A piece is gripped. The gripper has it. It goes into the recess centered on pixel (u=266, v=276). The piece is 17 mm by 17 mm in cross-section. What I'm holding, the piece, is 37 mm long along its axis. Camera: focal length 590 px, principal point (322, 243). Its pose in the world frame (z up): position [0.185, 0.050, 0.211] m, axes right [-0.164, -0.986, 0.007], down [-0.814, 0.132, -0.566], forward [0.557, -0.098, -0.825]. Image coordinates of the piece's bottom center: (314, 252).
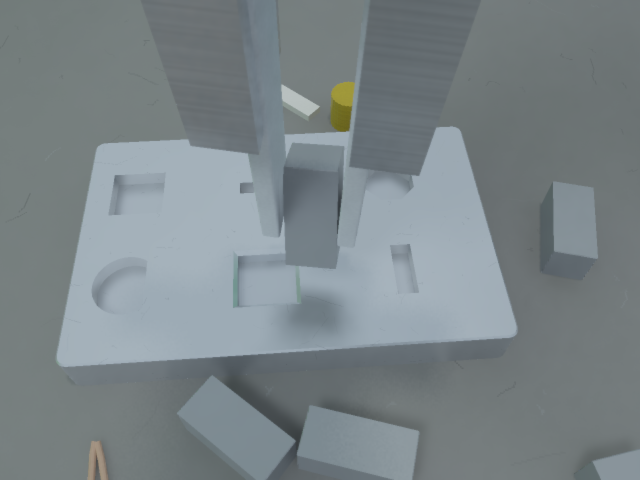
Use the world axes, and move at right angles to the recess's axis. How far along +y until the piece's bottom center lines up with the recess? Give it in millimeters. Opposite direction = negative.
+17.5

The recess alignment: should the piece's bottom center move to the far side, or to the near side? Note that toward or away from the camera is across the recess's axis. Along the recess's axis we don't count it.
far side

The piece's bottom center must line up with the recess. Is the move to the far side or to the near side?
far side

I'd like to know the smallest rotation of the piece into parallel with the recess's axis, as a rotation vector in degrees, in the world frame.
[-3, -19, 0]

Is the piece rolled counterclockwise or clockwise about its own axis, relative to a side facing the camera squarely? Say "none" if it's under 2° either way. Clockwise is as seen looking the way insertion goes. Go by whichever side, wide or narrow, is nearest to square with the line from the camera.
clockwise

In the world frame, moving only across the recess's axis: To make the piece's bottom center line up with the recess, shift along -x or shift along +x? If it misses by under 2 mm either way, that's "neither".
+x

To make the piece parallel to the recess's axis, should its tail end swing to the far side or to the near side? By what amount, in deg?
20° to the near side

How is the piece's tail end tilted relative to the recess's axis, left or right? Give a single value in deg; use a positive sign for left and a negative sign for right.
-2

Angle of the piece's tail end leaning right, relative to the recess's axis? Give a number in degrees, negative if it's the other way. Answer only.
+2

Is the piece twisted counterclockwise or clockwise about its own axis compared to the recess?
clockwise

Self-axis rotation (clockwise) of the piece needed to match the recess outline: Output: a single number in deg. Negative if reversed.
-12

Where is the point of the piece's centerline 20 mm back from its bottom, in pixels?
(314, 203)

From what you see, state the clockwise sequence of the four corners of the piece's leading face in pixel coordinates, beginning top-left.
(294, 236), (341, 240), (335, 269), (285, 265)

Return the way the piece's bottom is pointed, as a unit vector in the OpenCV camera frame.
[-0.01, 0.81, 0.59]

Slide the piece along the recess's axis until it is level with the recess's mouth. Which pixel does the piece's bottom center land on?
(314, 284)

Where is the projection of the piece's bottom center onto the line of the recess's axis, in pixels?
(262, 243)

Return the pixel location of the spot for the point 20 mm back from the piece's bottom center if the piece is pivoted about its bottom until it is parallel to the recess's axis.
(314, 218)
